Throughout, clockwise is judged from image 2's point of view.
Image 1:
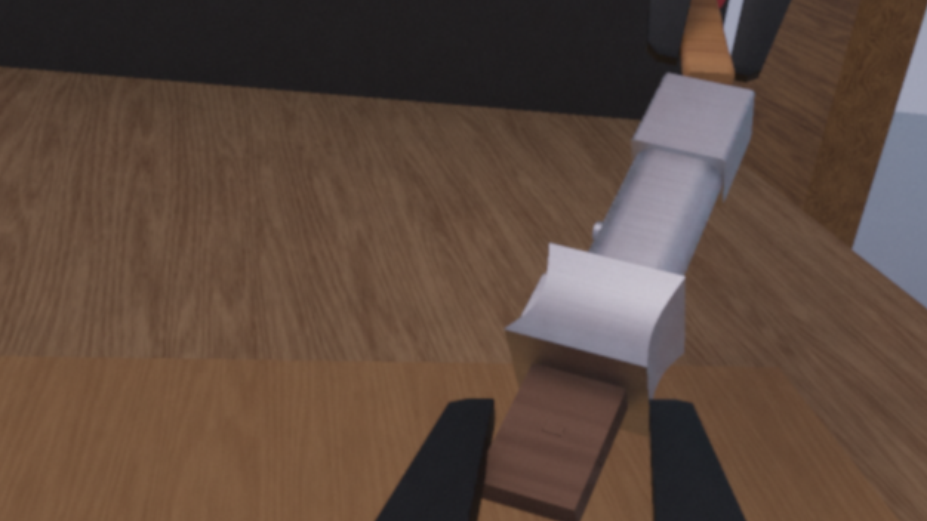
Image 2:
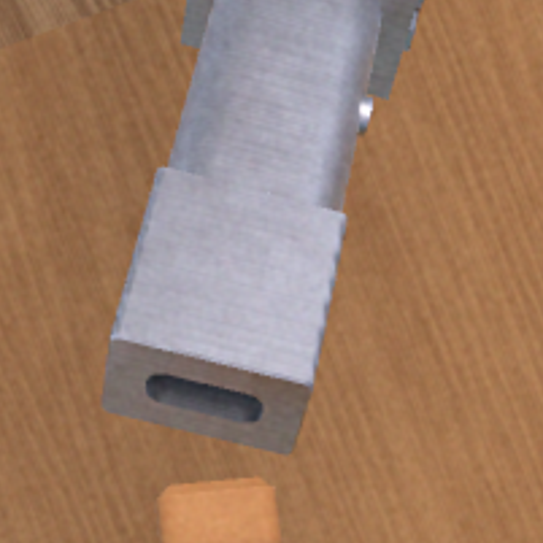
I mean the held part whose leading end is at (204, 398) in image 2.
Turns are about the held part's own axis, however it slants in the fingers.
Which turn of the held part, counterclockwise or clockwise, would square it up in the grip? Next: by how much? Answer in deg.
3° counterclockwise
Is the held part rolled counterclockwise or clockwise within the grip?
Clockwise
